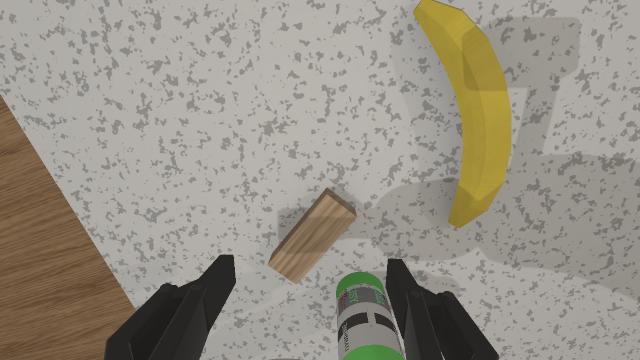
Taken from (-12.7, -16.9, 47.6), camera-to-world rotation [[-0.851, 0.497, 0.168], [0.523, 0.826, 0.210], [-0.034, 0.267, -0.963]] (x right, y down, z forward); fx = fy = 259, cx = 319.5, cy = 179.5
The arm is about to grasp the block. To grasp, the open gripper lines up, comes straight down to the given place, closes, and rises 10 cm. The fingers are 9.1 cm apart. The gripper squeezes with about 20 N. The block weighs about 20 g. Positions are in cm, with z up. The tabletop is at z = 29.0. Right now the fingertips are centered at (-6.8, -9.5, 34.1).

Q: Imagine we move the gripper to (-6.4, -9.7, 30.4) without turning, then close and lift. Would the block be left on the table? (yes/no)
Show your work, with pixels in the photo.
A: Open fingertips: (245, 239) and (368, 242)
Their height above the table: 1.4 cm
Way in: clear.
The fingers overlap it by 0.3 cm from their tips.
Width at the pads: 3.6 cm
Once gripped, the pads press on it head-on.
Weight: about 20 g
Center of mass: (311, 236), 0.1 cm horizontally from the middle of where it's gripped
The pads can hold that.
Answer: no

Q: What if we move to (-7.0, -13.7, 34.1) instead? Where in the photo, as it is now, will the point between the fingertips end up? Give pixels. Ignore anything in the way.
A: (272, 213)

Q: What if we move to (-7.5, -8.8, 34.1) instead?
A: (325, 275)
